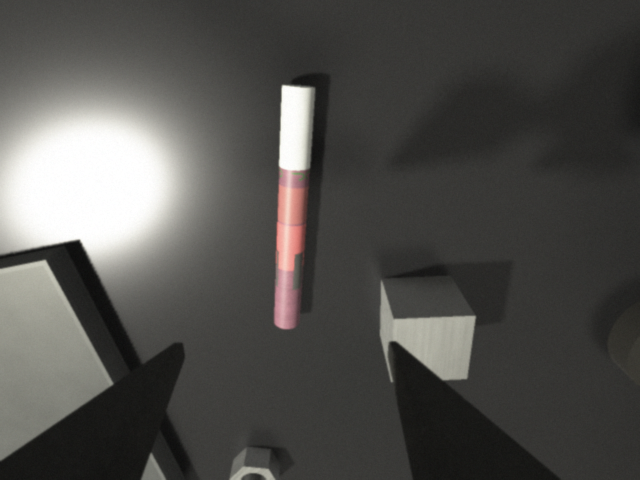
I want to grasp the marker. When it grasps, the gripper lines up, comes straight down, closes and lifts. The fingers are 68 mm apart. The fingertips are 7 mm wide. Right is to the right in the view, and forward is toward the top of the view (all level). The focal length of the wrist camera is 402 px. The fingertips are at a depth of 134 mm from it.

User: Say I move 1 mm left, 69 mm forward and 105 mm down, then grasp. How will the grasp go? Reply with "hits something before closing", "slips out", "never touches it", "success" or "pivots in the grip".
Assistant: success

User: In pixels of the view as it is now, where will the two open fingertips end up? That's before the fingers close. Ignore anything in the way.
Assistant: [224, 101] and [360, 101]

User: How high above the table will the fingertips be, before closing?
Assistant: 7 mm

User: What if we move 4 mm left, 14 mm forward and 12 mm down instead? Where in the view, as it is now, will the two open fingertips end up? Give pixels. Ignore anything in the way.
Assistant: [178, 295] and [374, 294]

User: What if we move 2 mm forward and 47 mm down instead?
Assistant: [215, 275] and [370, 275]

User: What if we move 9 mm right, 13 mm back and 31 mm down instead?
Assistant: [233, 325] and [395, 325]
